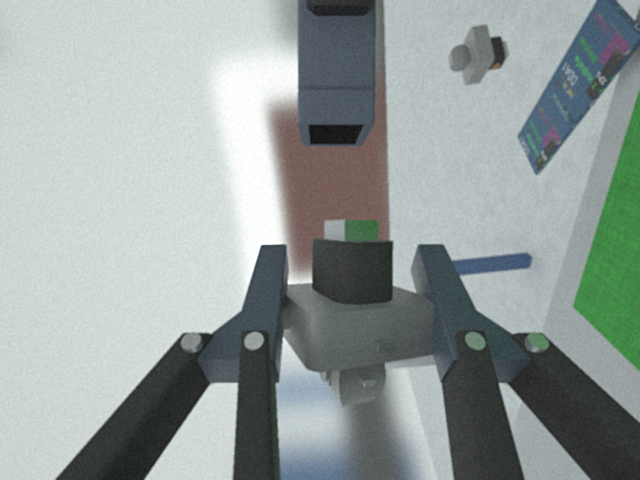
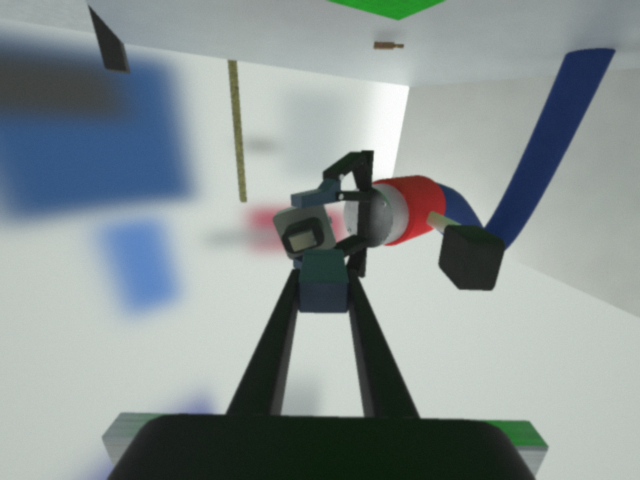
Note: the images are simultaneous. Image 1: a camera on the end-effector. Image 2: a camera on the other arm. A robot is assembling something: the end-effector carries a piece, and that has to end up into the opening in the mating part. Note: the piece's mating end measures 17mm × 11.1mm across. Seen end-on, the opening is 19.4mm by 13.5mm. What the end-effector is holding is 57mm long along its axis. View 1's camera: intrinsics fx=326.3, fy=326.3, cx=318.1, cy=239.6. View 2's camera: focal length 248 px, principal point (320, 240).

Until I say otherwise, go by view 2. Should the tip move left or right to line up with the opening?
Right
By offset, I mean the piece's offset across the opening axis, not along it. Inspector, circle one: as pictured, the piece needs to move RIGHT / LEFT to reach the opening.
Right
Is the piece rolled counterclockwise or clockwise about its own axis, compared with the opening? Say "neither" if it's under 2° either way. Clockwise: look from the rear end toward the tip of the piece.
Clockwise
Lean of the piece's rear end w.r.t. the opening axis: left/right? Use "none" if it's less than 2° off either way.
none
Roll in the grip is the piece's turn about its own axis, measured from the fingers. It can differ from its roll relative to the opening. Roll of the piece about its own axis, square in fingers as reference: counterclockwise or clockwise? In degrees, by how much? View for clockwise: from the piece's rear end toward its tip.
Clockwise, 19°
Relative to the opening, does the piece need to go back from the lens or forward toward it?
Back from the lens, 3.9 mm.
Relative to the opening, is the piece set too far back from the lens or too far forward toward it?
Too far forward toward the lens, 3.9 mm.
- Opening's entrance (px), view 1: (334, 135)
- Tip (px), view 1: (349, 220)
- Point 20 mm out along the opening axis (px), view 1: (334, 209)
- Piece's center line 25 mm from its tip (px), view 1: (349, 297)
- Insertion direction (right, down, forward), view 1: [0.00, -1.00, -0.05]
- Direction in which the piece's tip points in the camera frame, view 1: [0.00, -1.00, -0.05]
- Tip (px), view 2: (302, 241)
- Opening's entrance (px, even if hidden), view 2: (323, 262)
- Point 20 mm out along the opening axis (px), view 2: (323, 250)
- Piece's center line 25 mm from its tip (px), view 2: (304, 231)
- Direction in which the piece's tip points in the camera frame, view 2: [-0.02, 0.34, -0.94]
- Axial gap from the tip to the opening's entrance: 22.8 mm
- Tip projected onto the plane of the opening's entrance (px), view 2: (299, 254)
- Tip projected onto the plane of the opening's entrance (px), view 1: (350, 148)
